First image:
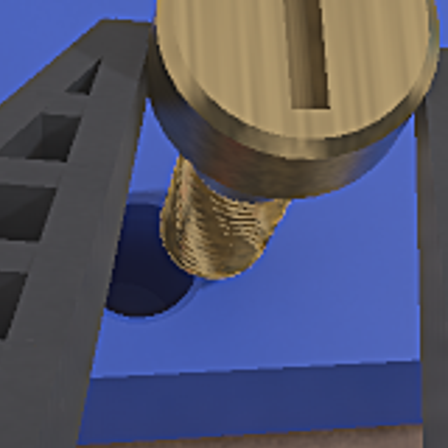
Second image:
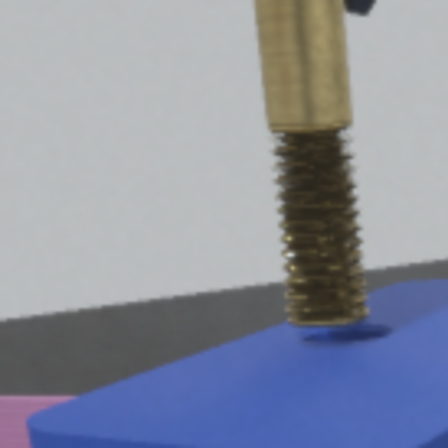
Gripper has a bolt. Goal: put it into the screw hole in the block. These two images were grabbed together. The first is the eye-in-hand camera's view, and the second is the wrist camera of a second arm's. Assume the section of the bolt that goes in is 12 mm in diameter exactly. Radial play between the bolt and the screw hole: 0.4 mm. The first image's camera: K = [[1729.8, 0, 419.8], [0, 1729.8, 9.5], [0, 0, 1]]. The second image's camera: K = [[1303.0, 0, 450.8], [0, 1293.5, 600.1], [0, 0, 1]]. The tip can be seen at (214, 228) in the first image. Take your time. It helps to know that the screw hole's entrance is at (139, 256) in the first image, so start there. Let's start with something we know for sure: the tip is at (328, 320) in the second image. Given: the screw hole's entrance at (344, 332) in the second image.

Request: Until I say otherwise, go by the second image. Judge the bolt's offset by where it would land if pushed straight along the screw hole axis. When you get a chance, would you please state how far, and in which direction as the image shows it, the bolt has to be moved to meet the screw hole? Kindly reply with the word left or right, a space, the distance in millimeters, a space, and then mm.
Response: right 2.2 mm
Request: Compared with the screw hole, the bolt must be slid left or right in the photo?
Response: Right
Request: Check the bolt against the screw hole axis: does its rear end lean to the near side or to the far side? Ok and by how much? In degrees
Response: 0°
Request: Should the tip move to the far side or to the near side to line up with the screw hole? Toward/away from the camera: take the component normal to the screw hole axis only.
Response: far side
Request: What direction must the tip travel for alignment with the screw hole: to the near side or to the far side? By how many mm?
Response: far side, 7.7 mm
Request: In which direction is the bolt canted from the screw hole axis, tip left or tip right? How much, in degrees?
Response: right, 2°
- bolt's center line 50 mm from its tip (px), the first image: (291, 45)
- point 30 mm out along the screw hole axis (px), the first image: (161, 157)
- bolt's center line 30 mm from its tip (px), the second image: (307, 95)
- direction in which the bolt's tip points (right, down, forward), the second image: [0.06, 0.92, 0.39]
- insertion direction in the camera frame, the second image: [0.03, 0.92, 0.39]
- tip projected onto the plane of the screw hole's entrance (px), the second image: (330, 343)
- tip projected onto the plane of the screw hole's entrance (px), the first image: (210, 237)
